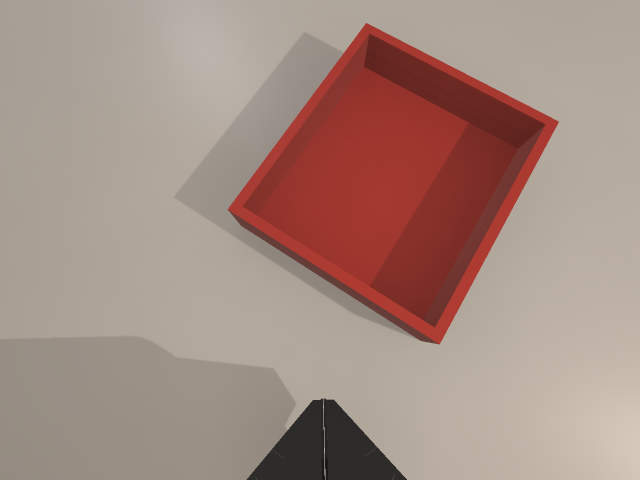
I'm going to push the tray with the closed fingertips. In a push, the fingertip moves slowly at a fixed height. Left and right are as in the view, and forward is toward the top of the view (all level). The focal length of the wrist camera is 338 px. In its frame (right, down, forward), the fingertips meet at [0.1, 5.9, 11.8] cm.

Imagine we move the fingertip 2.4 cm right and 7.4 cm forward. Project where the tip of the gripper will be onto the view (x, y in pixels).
[383, 209]

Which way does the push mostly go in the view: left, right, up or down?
up

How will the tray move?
It slides along with almost no turn.
